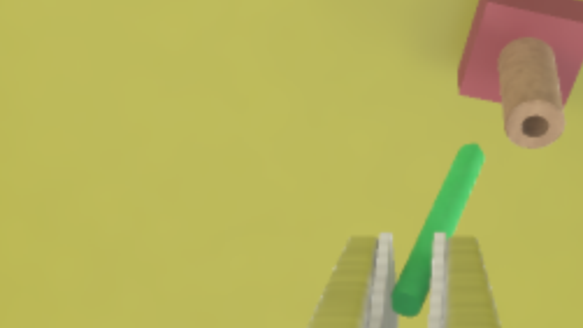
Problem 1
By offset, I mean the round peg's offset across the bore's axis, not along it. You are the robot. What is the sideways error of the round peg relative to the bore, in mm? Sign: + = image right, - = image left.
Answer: -9.7 mm
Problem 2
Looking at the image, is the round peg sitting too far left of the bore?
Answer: Yes
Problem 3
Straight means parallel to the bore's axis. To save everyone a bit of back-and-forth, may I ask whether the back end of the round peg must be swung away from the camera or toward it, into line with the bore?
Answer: Away
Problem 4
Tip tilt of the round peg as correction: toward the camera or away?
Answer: As correction, the tip should be tilted 6° toward the camera.
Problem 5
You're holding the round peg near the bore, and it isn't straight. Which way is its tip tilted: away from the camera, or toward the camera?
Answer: away
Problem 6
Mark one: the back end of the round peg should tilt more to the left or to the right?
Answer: right
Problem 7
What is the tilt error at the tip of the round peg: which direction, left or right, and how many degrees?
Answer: Right, 16°
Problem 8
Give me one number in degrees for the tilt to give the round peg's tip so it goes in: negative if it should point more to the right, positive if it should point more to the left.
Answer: +16°
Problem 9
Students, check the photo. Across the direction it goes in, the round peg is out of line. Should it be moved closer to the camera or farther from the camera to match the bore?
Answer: Farther
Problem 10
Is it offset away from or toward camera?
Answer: Toward
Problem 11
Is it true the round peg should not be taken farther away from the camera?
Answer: No
